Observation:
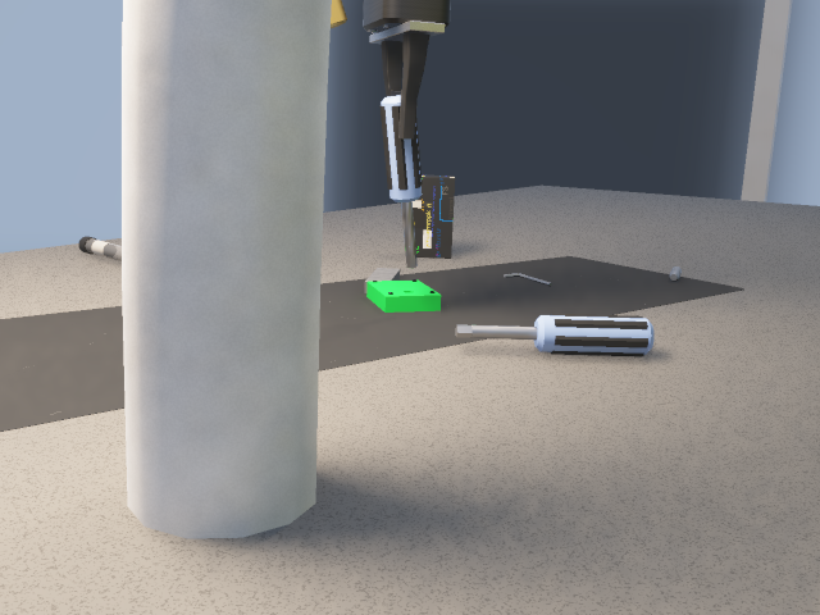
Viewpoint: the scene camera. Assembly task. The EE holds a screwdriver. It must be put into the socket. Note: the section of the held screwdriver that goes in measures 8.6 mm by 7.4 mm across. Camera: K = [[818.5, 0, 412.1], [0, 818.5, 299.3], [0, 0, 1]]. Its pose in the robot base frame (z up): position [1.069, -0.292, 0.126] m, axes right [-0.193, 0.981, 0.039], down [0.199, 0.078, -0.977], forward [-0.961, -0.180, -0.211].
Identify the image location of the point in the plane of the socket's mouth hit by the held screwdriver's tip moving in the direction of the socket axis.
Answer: [411, 296]

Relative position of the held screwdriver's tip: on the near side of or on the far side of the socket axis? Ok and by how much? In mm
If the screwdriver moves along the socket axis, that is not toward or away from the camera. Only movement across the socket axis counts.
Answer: Hard to tell from this view: probably between 25.0 mm to the near side and 3.0 mm to the near side. I'd look again from closer, or from another side.

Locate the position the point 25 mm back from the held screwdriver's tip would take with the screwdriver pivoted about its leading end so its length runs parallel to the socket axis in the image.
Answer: [413, 234]

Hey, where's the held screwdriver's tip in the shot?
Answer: [412, 267]

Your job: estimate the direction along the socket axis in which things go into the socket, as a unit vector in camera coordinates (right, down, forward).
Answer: [-0.04, 0.98, 0.21]

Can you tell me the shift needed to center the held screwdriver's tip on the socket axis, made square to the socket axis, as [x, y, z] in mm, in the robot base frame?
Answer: [-15.0, -4.9, 0.0]

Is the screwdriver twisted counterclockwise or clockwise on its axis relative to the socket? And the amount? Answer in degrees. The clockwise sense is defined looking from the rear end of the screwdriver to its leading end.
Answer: Can't tell exactly from this view: probably between 24.0 deg clockwise and 30.0 deg counterclockwise. I'd look again from closer, or from another side.

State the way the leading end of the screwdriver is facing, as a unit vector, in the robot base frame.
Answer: [-0.14, 0.10, -0.98]

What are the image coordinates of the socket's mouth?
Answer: [408, 291]

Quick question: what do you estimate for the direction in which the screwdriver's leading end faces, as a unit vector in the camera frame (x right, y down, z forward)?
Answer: [0.08, 0.94, 0.33]

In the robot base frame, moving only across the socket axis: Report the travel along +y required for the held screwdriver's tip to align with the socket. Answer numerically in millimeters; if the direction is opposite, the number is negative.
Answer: -4.9

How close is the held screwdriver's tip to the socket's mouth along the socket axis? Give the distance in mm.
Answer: 22.9 mm

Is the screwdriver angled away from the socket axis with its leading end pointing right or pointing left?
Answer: right

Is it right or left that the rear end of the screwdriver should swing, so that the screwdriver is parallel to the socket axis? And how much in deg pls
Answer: 7.0 deg right

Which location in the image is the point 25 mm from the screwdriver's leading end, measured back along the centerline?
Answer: [409, 235]

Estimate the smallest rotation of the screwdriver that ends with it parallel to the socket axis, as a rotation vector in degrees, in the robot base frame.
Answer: [-6, -8, 0]

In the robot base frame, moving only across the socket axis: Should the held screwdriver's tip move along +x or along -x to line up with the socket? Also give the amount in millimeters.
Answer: Can't tell exactly from this view: probably between 21.0 mm -x and 5.0 mm -x. I'd look again from closer, or from another side.

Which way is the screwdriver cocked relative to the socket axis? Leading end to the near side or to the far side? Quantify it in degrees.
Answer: 7.2 deg to the far side

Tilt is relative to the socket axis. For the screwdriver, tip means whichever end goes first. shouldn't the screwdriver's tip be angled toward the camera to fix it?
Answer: yes
